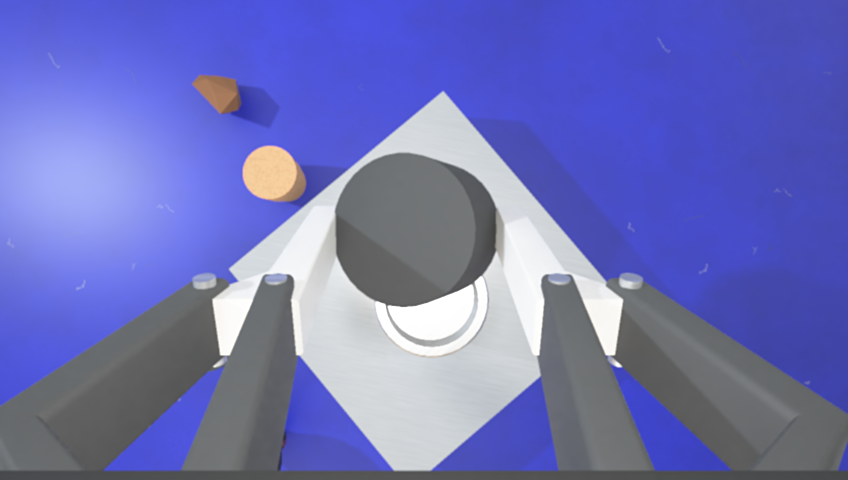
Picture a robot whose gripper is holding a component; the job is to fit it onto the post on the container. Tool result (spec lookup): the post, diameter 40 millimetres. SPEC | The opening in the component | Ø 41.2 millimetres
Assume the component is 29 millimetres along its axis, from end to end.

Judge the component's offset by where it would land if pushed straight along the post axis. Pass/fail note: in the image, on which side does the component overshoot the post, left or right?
Right

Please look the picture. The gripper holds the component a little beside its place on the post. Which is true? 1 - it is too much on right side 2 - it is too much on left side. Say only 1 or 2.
1

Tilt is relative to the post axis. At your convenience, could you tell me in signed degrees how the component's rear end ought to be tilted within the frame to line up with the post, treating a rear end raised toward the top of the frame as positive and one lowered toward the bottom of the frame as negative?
+4°

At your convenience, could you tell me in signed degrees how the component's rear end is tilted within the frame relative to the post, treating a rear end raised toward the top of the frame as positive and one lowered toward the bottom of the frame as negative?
-4°

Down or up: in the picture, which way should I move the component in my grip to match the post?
down

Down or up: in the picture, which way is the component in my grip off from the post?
up

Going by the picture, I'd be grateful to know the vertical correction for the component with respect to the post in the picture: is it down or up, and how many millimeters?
Down, 23.9 mm

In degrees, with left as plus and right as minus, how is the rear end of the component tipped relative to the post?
+22°

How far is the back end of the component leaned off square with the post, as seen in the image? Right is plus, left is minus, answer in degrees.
-22°
